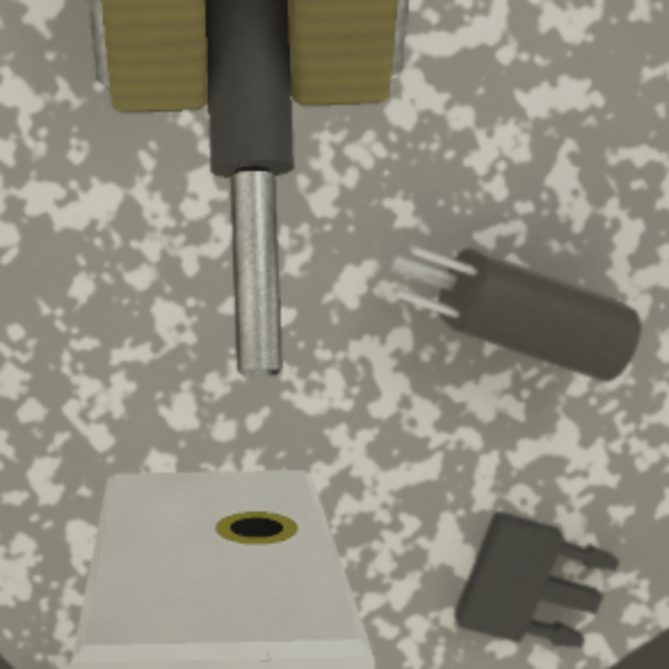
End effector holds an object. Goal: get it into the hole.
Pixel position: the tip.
[259, 376]
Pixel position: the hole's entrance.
[256, 527]
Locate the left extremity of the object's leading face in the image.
[243, 377]
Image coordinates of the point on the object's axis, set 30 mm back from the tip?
[247, 35]
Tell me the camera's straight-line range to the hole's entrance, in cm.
9.3 cm
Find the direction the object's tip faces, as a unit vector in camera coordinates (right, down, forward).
[0.03, 1.00, -0.09]
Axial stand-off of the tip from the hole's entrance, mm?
13 mm
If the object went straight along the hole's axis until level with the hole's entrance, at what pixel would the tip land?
[261, 522]
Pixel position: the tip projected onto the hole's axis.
[255, 379]
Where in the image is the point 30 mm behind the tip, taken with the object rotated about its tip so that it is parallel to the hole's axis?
[256, 12]
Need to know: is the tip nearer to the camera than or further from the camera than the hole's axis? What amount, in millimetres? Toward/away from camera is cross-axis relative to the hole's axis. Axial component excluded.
further, 1 mm
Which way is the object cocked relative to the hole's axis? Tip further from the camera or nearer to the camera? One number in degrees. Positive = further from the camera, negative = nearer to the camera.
-16.6
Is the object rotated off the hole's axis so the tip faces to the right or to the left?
right
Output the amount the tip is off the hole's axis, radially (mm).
1 mm
